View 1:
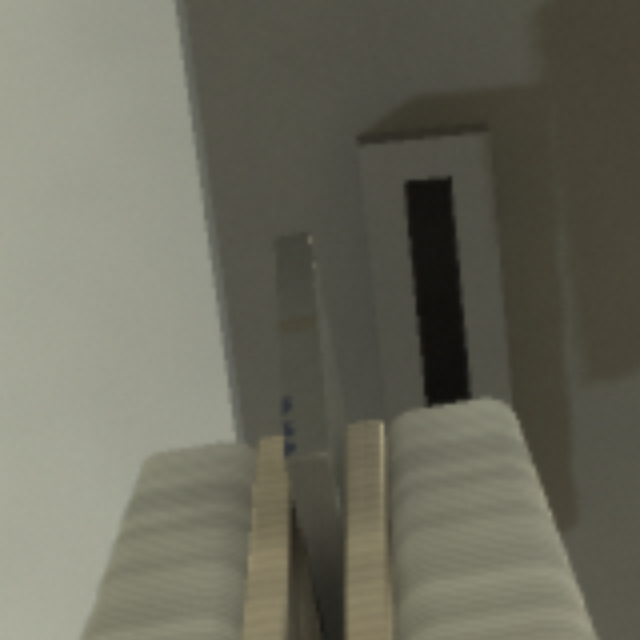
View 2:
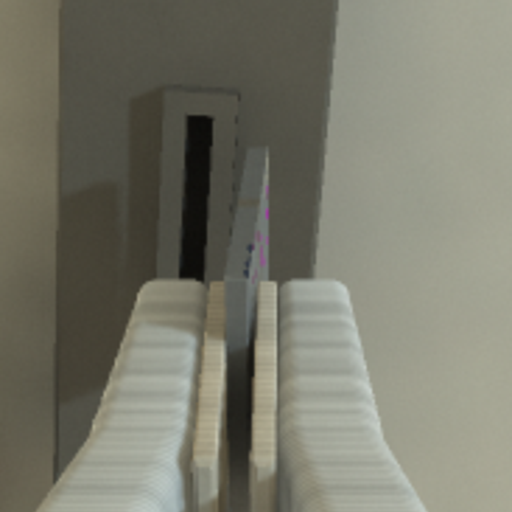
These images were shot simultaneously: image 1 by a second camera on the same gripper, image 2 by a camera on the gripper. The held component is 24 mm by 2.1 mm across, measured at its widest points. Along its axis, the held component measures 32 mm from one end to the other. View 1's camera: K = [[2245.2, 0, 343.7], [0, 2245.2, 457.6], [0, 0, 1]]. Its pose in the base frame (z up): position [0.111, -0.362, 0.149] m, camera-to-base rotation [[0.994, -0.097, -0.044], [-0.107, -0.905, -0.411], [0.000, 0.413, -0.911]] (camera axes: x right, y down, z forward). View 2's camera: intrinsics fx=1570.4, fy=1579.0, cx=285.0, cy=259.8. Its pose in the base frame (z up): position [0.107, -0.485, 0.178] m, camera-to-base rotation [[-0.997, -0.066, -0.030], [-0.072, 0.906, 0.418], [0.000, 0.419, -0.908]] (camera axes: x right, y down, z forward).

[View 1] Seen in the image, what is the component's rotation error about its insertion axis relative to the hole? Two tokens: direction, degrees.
anticlockwise 4

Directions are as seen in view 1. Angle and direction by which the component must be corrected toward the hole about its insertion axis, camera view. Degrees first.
4° clockwise
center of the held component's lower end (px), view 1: (329,419)
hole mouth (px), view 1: (445,367)
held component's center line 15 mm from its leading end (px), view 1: (339,527)
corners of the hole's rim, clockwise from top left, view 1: (403,181), (451,176), (484,540), (439,544)
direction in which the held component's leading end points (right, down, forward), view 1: [-0.04, -0.41, 0.91]
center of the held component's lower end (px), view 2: (258,252)
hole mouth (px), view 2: (194,221)
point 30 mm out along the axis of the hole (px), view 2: (177,348)
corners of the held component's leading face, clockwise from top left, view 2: (248,146), (268,147), (269,351), (250,350)
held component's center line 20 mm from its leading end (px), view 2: (246,338)
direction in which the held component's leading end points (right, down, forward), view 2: [0.04, -0.42, 0.91]
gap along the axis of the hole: 7 mm
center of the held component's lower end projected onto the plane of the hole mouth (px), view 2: (259,226)
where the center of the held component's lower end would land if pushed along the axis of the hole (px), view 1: (330,376)

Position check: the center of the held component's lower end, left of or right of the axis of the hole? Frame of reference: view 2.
right
